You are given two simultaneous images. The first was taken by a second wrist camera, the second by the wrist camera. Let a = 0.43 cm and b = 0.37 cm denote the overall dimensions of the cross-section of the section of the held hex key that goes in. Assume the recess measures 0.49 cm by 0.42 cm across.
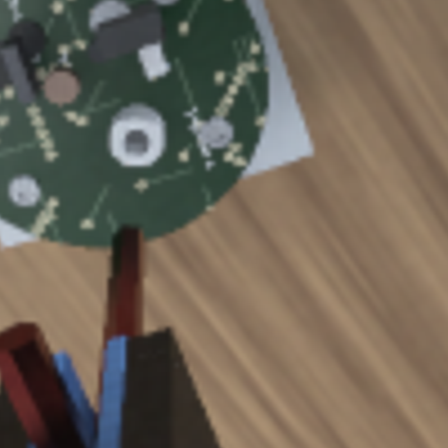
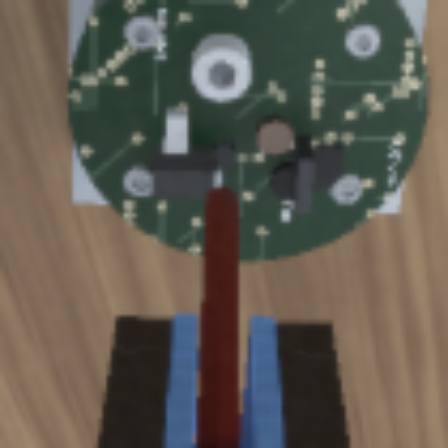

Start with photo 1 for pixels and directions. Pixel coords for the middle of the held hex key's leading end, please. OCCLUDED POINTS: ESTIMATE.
x=129, y=237

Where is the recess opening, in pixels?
x=136, y=142

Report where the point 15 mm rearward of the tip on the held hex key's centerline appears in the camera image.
x=125, y=290

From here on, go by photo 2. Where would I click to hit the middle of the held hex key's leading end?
x=221, y=199

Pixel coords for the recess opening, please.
x=222, y=75

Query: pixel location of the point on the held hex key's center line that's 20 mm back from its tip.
x=220, y=299

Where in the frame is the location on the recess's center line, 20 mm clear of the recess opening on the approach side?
x=222, y=135

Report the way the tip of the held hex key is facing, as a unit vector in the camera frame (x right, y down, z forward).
[0.02, -0.32, 0.95]

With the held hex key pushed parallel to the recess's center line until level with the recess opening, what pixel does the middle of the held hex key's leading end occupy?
x=221, y=75

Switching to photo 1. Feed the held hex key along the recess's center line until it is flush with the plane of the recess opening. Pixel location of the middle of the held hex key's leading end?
x=136, y=142

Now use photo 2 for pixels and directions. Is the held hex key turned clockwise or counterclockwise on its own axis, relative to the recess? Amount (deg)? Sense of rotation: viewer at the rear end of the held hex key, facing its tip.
Hard to tell from this view: somewhere between 26.0° clockwise and 13.0° counterclockwise. I'd look again from closer, or from another side.

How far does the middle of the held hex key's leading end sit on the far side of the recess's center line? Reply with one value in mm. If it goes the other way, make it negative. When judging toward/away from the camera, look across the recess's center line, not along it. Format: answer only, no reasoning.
0
